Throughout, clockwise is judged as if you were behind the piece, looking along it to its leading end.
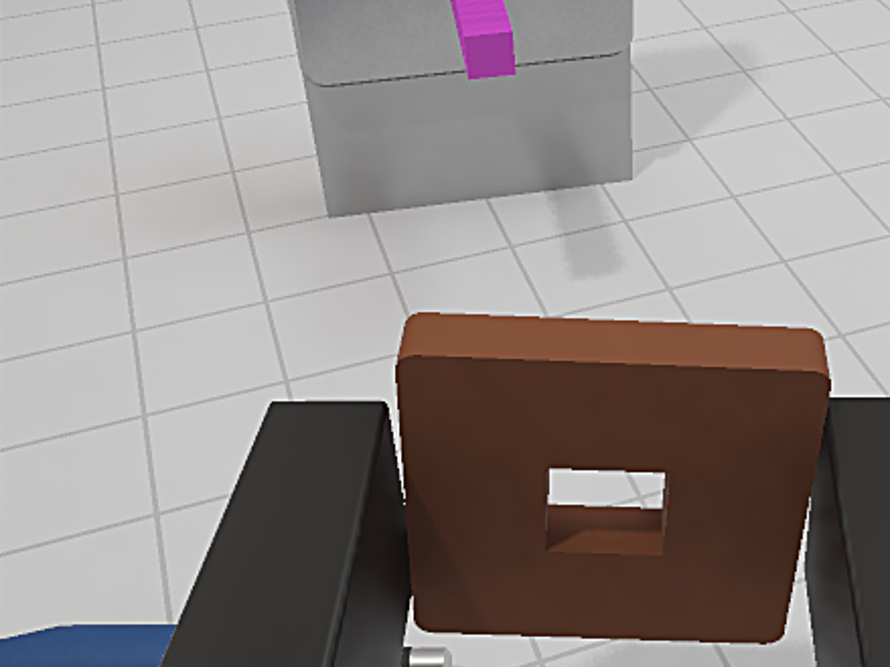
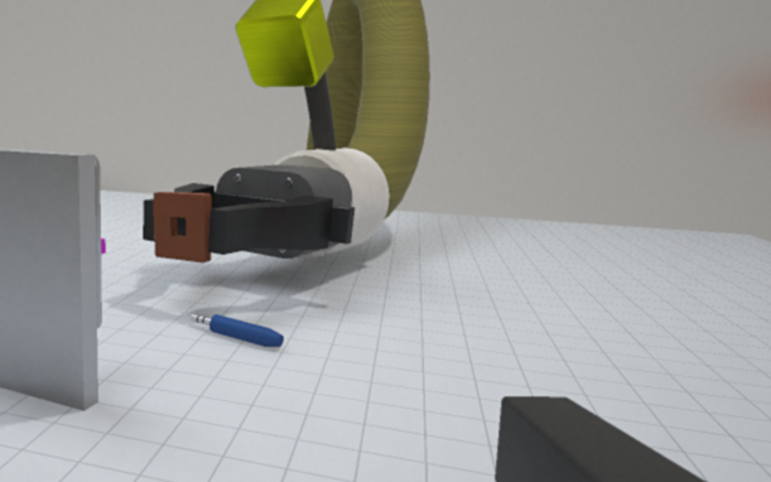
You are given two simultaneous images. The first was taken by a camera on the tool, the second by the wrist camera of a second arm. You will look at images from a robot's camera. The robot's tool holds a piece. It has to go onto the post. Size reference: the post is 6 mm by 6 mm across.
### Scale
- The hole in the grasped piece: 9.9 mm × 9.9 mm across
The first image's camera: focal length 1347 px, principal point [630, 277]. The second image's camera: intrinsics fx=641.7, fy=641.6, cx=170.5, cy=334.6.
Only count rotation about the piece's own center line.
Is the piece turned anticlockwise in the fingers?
No

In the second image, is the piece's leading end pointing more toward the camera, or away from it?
Toward
